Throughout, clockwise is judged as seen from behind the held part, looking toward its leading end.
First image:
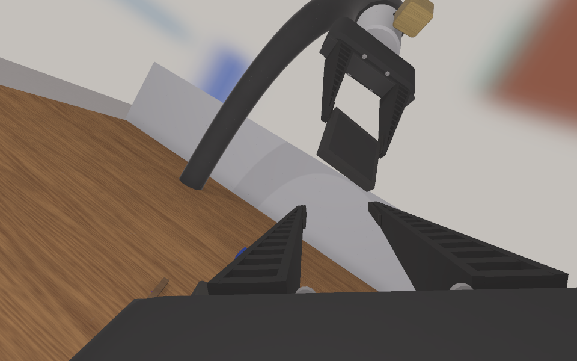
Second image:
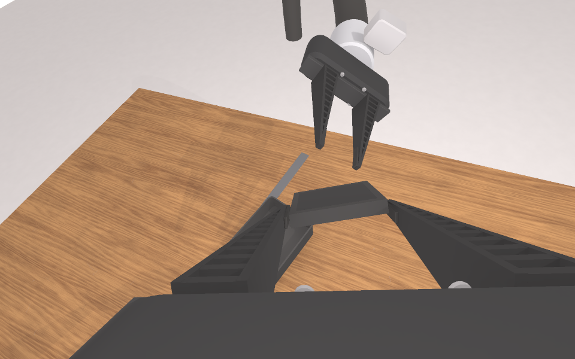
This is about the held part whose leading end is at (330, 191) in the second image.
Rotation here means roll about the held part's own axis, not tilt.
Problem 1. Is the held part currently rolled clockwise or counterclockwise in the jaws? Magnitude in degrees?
Counterclockwise, 6°
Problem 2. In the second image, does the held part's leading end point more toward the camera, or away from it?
Away
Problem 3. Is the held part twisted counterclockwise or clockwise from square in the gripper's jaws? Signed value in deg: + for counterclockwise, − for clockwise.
6
